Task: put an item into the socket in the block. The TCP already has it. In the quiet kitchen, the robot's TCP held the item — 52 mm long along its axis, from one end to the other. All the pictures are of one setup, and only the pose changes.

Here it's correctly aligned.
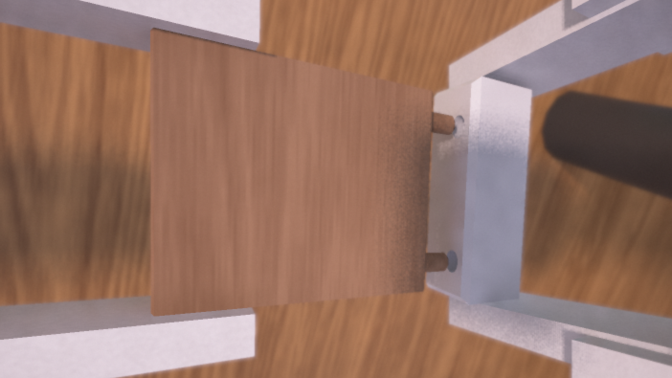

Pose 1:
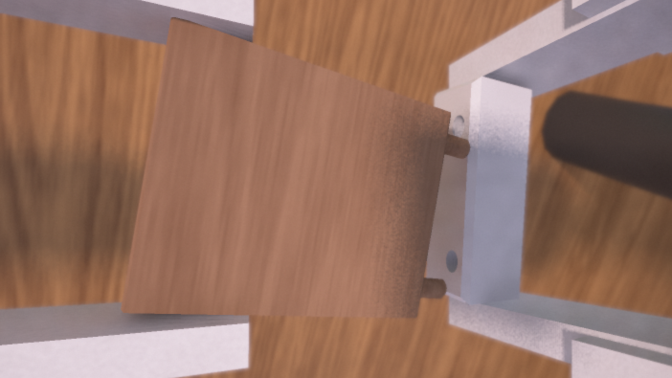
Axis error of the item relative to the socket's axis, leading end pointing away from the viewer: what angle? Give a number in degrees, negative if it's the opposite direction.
-1

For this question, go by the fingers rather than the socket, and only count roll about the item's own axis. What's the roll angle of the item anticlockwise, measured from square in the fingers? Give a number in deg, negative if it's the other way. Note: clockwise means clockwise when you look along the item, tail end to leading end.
0

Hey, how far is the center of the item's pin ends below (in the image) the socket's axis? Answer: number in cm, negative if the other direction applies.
0.5

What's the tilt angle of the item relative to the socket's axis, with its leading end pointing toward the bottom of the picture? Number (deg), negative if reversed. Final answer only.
8

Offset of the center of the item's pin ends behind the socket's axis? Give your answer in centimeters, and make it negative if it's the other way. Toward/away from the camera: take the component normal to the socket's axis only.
-0.4

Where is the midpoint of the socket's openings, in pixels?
[454, 194]

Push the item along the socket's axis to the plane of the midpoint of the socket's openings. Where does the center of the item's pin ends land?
[464, 219]

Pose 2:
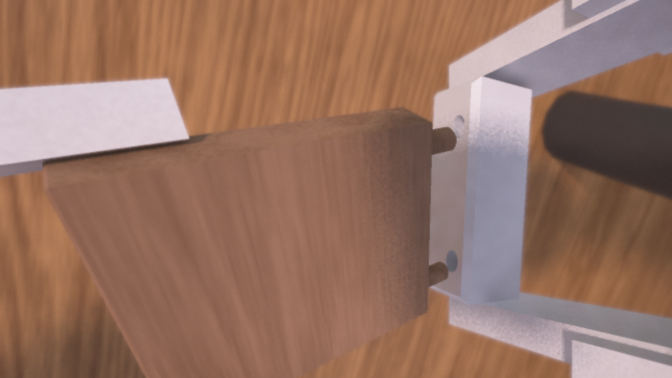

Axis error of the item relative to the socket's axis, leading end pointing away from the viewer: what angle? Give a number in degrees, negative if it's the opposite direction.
4

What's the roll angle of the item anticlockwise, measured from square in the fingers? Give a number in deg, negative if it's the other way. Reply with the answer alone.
-24

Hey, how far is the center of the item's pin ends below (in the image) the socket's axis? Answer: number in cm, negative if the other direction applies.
0.3

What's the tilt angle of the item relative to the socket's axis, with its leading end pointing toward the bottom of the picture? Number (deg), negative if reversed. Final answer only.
-17

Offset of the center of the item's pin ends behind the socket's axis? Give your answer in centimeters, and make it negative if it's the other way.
-0.9

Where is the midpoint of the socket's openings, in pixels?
[454, 194]

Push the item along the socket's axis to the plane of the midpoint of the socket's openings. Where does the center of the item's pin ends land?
[474, 211]

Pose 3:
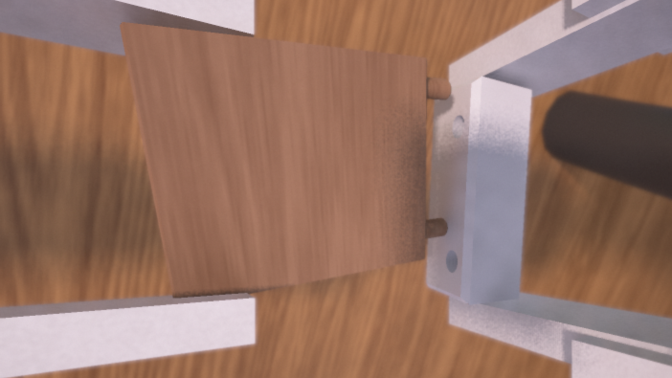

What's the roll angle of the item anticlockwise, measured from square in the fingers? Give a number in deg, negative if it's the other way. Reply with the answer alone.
-19

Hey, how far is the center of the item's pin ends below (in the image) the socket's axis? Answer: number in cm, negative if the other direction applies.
-0.7

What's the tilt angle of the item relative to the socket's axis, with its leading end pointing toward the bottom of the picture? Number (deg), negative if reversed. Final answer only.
-8

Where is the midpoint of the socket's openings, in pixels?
[454, 194]

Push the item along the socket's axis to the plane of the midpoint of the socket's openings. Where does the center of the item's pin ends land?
[455, 162]

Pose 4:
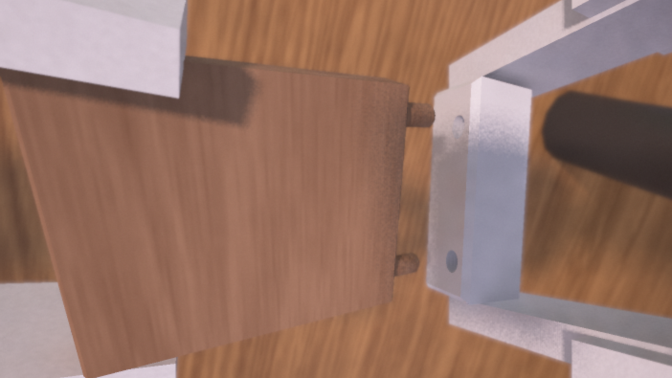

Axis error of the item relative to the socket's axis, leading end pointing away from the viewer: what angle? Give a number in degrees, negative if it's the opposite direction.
4

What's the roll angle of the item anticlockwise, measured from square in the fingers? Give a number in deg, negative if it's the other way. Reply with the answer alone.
13

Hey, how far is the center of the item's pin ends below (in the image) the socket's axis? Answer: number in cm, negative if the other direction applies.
0.0

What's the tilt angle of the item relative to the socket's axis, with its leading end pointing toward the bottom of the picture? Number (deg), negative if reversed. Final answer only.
-7

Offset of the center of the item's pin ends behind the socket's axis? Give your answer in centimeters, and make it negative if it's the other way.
-0.7

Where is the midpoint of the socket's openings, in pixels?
[454, 194]

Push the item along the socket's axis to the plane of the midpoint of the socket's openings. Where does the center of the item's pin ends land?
[470, 196]

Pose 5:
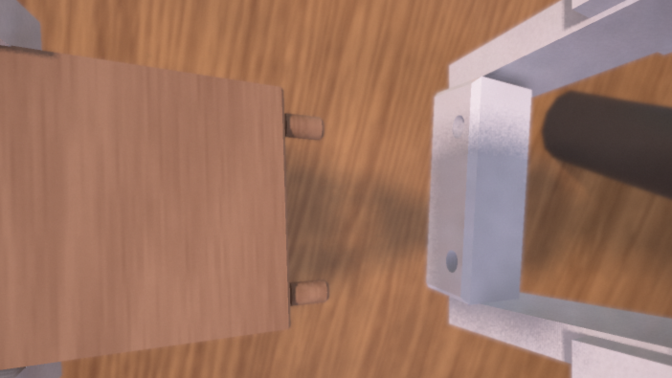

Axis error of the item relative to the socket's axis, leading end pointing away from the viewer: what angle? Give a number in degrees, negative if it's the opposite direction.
-2

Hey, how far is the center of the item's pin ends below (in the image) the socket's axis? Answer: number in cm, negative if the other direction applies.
0.4

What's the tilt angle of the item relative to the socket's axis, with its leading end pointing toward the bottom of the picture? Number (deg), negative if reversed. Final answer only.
-2

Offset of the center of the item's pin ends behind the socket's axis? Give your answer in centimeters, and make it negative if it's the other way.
0.0

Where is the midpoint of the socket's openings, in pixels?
[454, 194]

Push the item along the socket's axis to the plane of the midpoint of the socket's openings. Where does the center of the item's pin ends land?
[453, 213]

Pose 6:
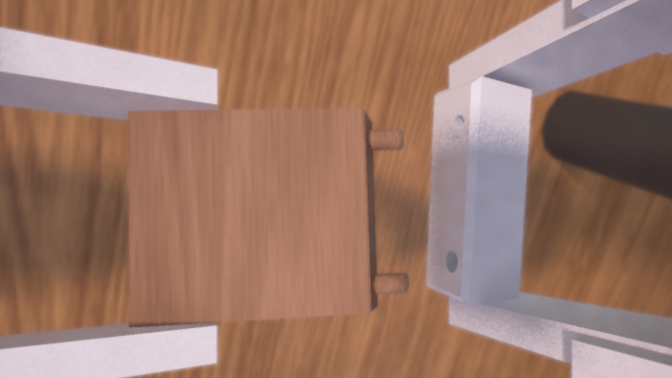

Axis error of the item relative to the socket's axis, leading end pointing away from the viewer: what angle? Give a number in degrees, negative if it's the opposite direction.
-30

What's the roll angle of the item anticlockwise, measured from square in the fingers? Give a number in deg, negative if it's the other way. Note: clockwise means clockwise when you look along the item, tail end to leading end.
0

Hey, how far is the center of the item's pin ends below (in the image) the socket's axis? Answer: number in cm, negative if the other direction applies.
0.4

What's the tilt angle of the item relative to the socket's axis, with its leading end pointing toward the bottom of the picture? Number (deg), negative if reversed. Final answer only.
-5

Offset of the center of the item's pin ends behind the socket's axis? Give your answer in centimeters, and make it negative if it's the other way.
0.0

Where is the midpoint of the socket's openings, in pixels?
[454, 194]

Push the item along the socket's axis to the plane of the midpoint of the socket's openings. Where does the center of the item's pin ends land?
[453, 211]

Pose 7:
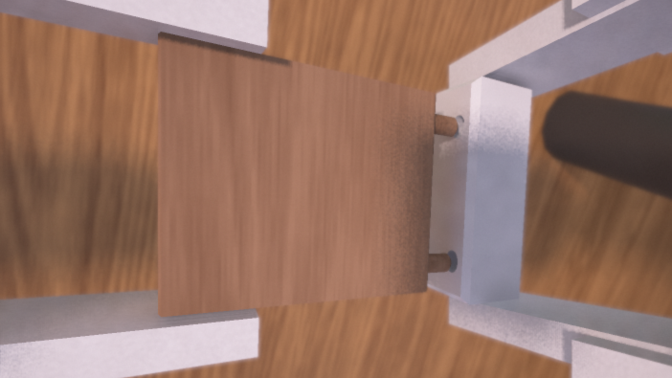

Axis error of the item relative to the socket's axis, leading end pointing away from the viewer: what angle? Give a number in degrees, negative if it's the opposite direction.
0

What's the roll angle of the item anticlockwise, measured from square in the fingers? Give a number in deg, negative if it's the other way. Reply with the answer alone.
5

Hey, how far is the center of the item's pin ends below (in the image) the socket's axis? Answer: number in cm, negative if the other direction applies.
0.0

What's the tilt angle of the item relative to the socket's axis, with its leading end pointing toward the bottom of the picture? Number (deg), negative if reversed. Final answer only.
0

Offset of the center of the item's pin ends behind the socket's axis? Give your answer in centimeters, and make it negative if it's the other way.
0.0

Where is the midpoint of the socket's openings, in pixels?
[454, 194]

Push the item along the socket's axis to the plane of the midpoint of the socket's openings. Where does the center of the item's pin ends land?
[454, 195]
